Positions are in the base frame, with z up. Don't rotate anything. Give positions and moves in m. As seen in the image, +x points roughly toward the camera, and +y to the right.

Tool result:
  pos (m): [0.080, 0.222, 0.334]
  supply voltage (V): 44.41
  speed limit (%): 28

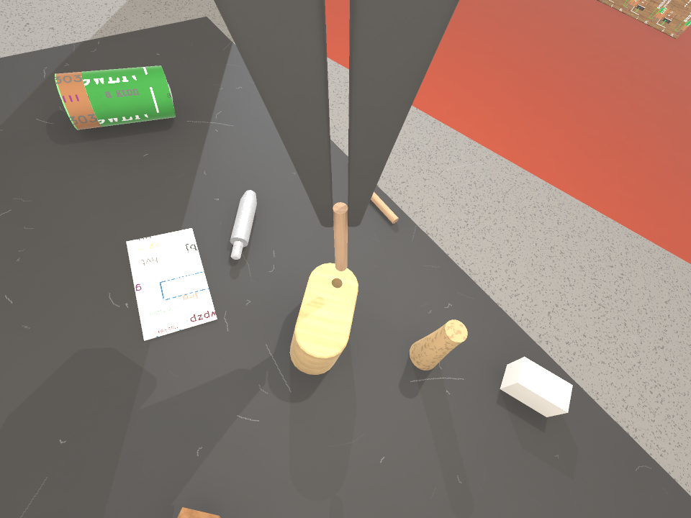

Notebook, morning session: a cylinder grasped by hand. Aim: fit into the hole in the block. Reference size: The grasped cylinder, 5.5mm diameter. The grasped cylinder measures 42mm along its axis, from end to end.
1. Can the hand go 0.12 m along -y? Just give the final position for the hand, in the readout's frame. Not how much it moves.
[0.080, 0.102, 0.334]
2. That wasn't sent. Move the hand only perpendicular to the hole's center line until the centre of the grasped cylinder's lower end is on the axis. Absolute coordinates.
[0.077, 0.224, 0.334]
